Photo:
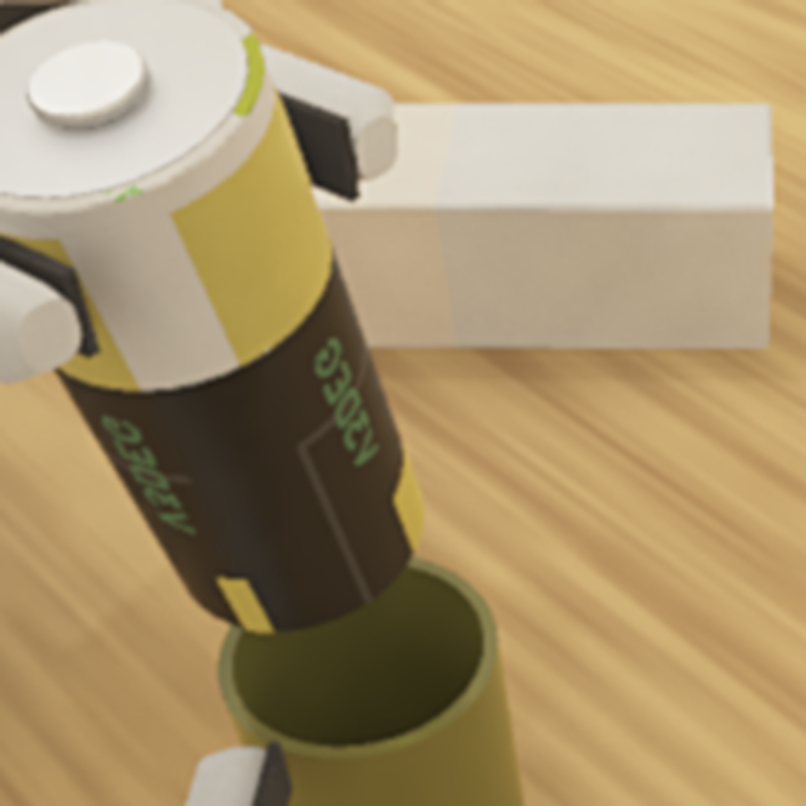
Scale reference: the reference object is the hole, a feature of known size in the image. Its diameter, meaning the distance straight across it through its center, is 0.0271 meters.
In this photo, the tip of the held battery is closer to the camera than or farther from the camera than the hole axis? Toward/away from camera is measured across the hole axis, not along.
Farther

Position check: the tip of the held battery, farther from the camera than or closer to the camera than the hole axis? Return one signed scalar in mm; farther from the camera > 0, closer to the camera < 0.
5.9

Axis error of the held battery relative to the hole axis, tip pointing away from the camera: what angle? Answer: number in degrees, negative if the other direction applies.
5

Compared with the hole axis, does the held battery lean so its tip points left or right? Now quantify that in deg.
Right, 7 degrees

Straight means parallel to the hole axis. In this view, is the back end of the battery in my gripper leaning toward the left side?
Yes

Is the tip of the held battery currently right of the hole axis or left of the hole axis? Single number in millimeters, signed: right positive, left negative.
-2.5

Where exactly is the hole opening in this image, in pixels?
(358, 650)

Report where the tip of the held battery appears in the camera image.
(301, 533)

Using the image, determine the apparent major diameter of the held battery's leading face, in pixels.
255 px

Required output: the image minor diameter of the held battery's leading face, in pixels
184 px

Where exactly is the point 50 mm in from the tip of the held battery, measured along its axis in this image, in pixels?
(92, 93)

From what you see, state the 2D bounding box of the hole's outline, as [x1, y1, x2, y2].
[231, 563, 484, 746]

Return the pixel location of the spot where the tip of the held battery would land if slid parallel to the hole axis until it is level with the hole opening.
(325, 618)

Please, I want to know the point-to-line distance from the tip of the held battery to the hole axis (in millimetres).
6.4 mm
